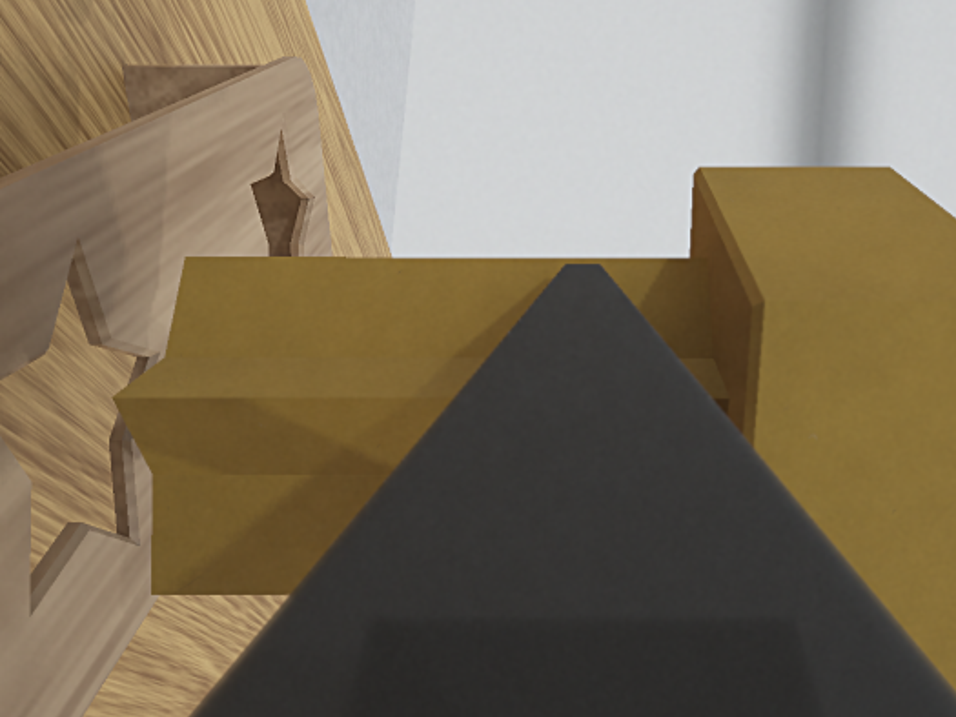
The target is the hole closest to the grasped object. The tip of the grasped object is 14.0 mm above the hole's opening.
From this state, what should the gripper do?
It's lined up and straight, so guide it straight in.
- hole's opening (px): [85, 427]
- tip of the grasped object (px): [189, 427]
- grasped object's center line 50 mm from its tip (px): [561, 427]
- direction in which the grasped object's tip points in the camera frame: [-1.00, 0.00, 0.00]
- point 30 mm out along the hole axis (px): [308, 427]
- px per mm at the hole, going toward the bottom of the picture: 7.5
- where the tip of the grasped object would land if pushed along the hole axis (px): [85, 427]
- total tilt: 0 degrees
